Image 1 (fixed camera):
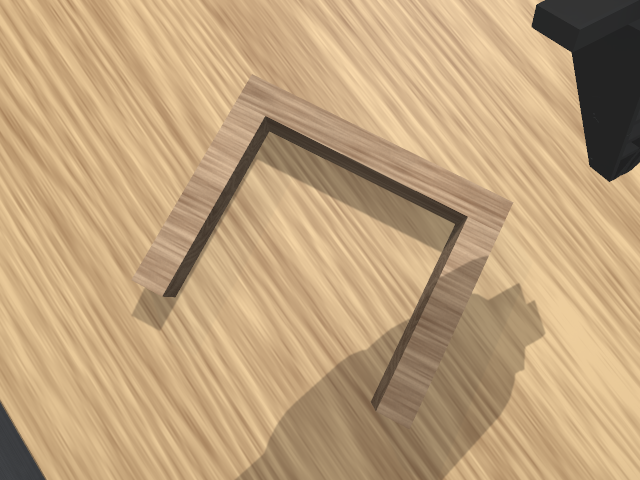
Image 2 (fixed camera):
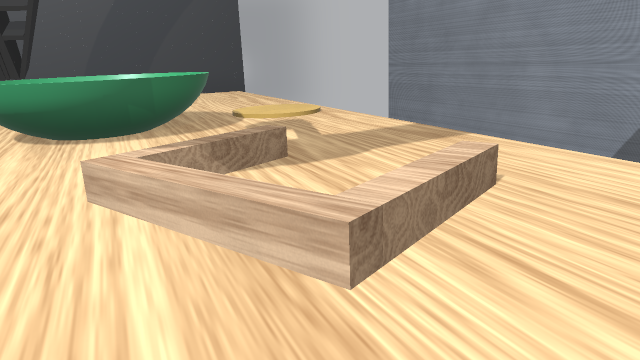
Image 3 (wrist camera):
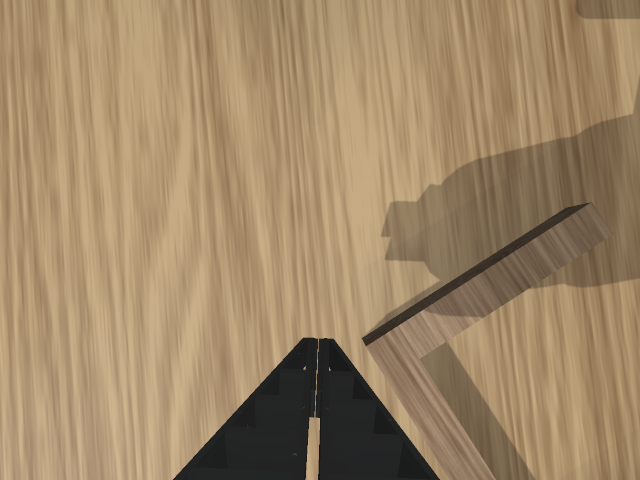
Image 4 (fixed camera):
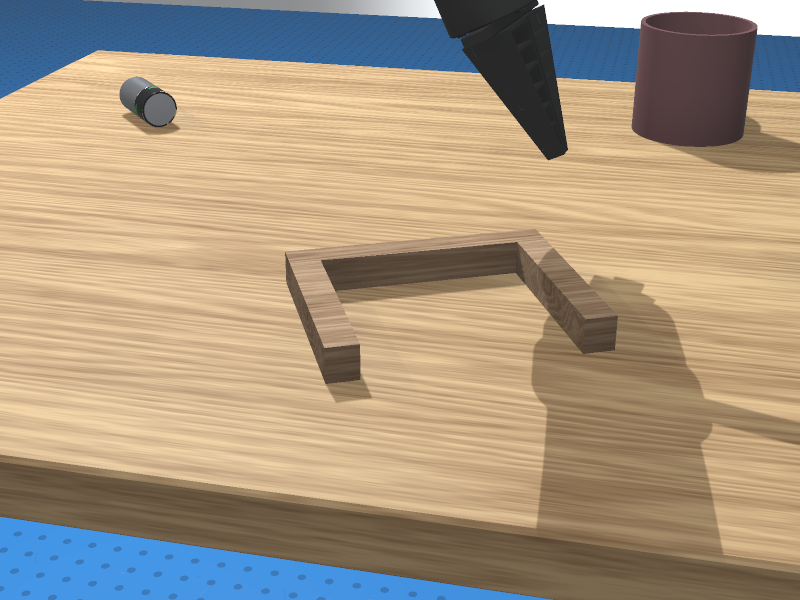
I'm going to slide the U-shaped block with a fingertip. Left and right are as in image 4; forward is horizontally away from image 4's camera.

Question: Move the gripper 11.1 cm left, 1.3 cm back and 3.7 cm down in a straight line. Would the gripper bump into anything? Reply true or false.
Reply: false
